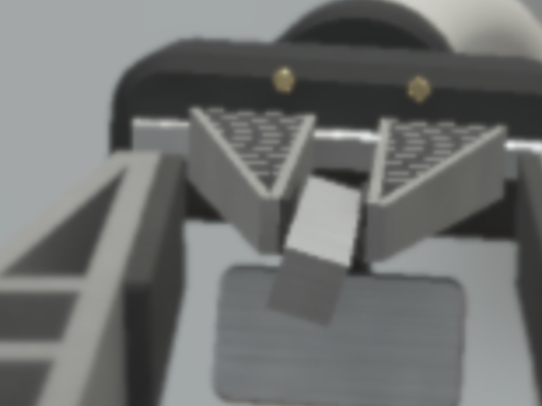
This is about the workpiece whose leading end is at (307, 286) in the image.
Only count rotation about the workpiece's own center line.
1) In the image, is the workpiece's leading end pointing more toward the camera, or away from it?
toward
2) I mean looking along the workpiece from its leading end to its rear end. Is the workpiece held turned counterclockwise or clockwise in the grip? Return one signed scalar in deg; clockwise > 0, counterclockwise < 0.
14
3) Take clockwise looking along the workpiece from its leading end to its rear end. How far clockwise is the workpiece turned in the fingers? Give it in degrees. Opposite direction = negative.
14
